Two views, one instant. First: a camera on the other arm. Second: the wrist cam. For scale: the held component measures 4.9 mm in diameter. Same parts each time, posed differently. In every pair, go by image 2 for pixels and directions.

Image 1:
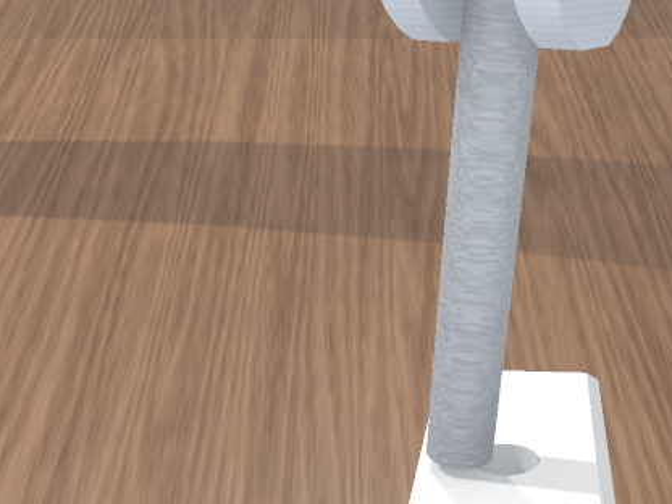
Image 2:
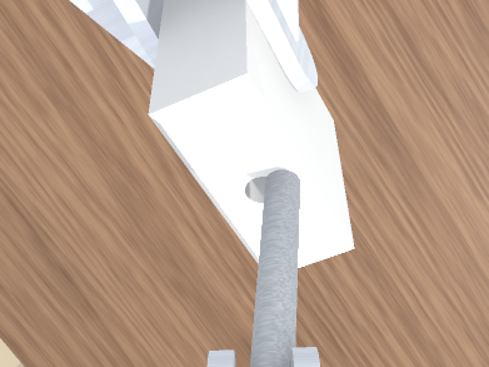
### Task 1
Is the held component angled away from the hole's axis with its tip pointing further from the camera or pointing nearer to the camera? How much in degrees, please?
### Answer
1 deg nearer

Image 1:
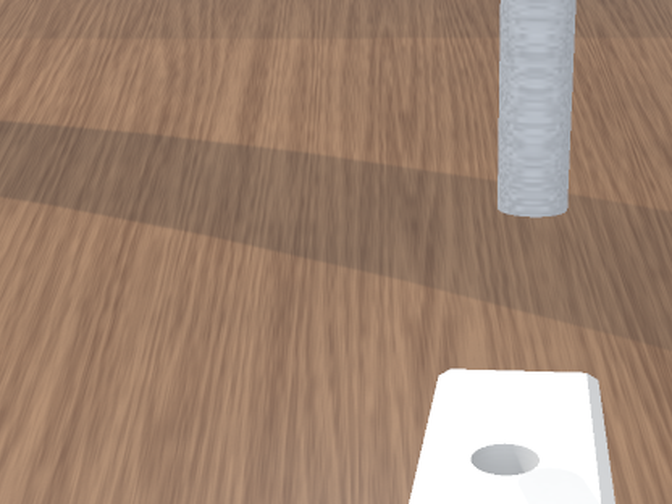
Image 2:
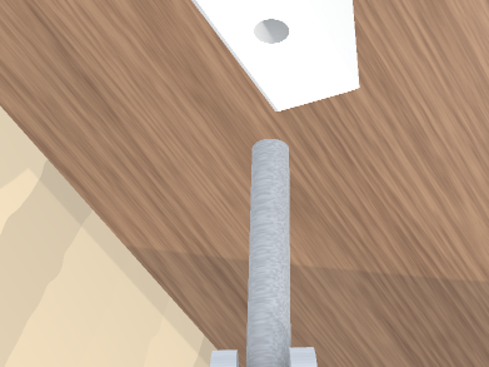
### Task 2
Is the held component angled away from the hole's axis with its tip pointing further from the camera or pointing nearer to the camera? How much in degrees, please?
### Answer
0 deg

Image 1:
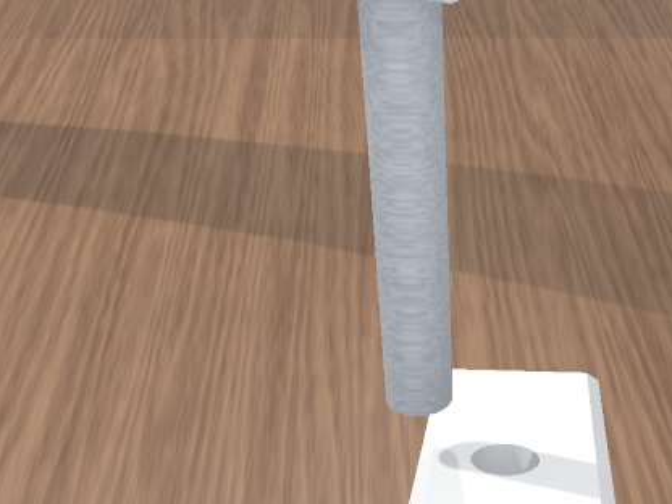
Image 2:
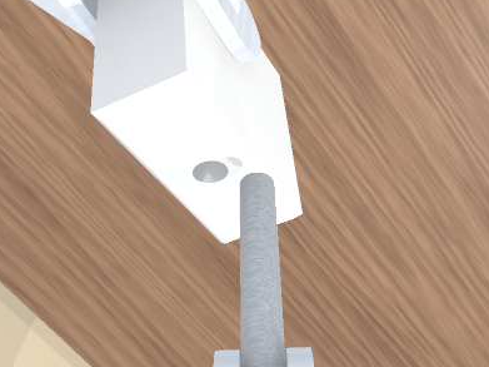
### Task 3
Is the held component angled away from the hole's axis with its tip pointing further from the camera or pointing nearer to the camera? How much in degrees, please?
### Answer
9 deg further
